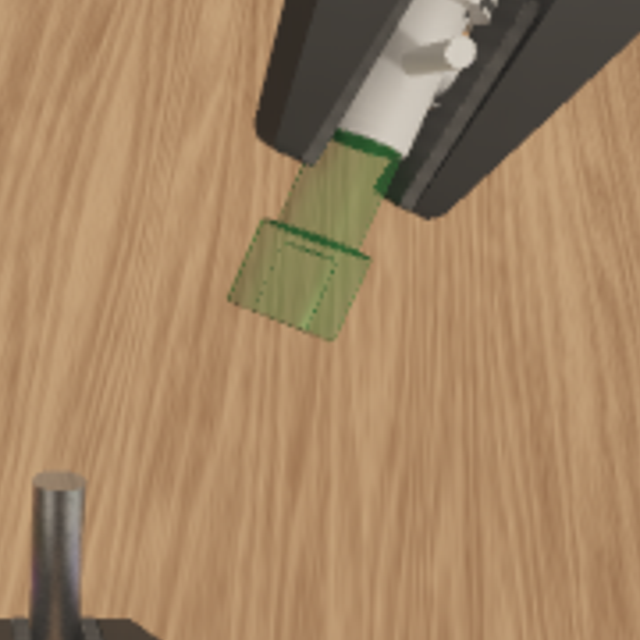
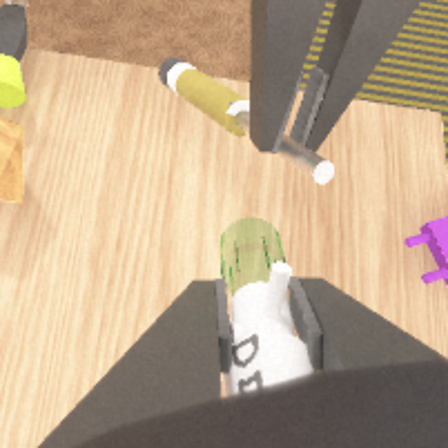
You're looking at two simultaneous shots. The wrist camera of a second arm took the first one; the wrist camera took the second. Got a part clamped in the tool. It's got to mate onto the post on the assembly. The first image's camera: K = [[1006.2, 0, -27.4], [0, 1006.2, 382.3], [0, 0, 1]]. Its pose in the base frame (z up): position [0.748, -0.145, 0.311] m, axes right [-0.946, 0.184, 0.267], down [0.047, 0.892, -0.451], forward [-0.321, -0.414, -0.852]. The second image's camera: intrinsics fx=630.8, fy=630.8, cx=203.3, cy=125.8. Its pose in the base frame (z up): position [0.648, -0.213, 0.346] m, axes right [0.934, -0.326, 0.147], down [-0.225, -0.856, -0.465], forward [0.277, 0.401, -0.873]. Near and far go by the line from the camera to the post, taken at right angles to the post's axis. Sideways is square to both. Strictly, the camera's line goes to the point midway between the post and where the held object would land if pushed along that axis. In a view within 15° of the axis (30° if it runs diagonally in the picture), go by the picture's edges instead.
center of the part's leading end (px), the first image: [278, 321]
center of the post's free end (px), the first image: [59, 480]
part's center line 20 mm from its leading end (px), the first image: [362, 135]
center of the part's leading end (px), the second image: [250, 243]
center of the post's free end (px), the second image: [324, 172]
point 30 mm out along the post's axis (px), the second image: [416, 234]
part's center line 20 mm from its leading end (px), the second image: [259, 310]
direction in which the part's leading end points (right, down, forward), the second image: [-0.01, -0.35, 0.94]
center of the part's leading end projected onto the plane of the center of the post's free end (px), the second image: [220, 213]
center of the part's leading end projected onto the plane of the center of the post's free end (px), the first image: [266, 445]

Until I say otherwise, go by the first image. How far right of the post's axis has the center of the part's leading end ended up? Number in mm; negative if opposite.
20.4

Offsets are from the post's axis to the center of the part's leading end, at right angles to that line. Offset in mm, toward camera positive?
-14.5 mm

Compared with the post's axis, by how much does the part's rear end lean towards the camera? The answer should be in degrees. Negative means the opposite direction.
-11

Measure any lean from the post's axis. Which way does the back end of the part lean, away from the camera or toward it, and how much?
Away from the camera, 11 degrees.

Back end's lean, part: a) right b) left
a

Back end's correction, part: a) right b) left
b
